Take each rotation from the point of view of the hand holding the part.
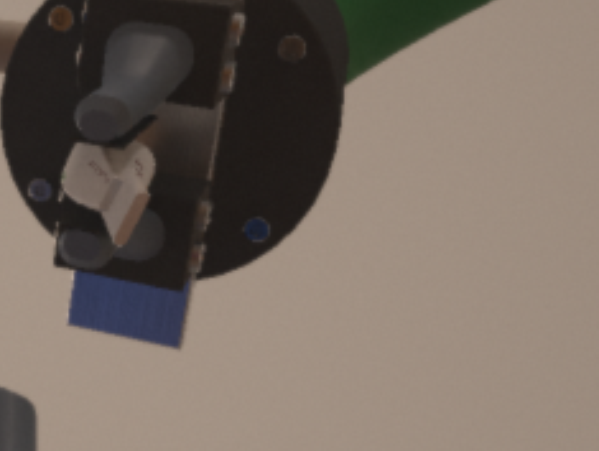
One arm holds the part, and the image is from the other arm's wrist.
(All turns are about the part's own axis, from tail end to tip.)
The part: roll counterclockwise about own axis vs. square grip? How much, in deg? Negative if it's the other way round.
19
